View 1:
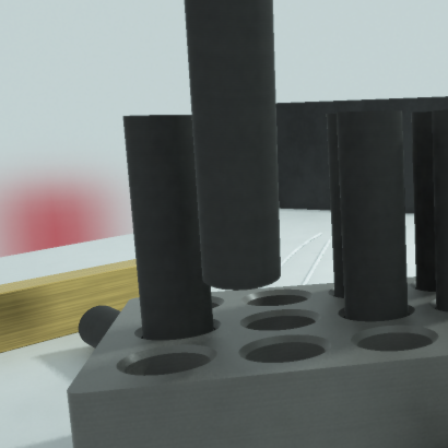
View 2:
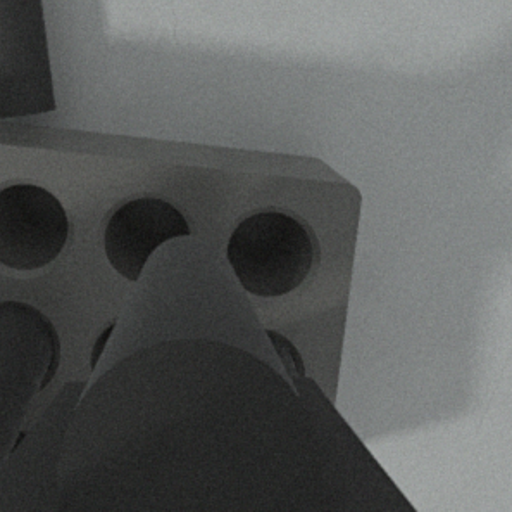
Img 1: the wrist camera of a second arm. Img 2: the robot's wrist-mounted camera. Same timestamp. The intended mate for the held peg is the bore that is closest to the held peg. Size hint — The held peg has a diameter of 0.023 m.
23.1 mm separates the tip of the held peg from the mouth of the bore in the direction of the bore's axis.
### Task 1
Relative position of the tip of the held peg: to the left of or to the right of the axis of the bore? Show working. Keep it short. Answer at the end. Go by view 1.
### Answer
Tip at (242, 275), bore at (285, 347)
Gap along the axis ≈ 23.1 mm
Pushed straight in, it lands at (247, 348)
Its miss has a component of 38.4 px to the left
Scale that way ≈ 3.33 px/mm
Offset = 38.4 / 3.33 = 11.5 mm
Final answer: left
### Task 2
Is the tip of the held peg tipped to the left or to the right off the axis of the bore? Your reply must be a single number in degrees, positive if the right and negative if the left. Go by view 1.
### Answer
-1
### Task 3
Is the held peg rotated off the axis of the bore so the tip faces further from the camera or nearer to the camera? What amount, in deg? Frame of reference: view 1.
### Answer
10 deg further
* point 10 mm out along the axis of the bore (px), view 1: (283, 316)
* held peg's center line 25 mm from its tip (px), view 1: (238, 196)
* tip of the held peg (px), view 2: (187, 283)
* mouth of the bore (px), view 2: (147, 242)
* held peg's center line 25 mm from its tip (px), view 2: (187, 300)
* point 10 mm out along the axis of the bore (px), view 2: (145, 252)
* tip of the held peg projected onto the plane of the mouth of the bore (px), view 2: (187, 256)
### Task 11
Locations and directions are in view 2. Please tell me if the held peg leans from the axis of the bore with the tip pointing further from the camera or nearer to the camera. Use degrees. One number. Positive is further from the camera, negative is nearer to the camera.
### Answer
10
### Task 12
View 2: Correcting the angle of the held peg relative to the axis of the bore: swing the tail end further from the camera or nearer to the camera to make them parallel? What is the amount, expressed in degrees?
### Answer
10 deg further
